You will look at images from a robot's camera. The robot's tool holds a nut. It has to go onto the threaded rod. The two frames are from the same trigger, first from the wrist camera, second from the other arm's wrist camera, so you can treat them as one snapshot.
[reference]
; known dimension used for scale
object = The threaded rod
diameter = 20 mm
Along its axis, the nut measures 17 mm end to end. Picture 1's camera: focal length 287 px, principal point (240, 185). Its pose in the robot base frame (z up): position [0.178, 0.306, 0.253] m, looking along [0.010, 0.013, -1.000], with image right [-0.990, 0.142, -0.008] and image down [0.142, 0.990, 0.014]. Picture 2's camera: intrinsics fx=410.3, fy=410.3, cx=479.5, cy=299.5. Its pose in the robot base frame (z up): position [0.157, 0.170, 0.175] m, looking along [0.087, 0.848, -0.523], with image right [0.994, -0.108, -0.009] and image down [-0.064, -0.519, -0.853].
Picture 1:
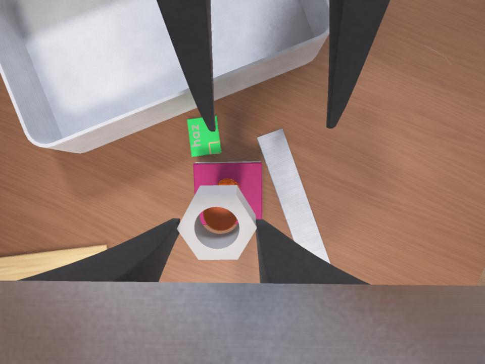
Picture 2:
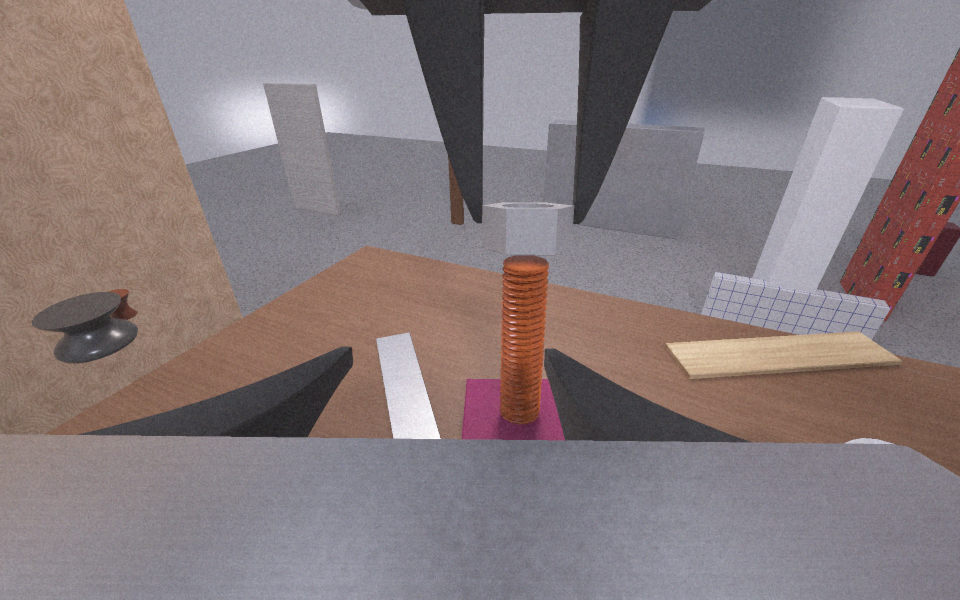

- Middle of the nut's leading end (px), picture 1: (219, 215)
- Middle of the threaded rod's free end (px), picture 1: (220, 213)
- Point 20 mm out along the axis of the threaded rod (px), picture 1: (217, 224)
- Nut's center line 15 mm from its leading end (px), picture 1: (217, 226)
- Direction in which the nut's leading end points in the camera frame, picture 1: [0.01, -0.26, 0.97]
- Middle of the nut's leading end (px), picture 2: (526, 247)
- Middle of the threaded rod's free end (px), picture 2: (525, 261)
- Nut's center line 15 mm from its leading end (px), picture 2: (527, 210)
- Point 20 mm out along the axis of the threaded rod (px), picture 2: (527, 213)
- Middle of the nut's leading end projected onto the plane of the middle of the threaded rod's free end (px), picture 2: (525, 262)
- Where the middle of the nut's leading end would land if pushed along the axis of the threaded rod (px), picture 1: (220, 212)
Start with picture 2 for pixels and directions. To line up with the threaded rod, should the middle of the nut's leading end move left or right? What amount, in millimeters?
Left, 0.1 mm
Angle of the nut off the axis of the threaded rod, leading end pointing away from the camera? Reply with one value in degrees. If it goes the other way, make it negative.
-6
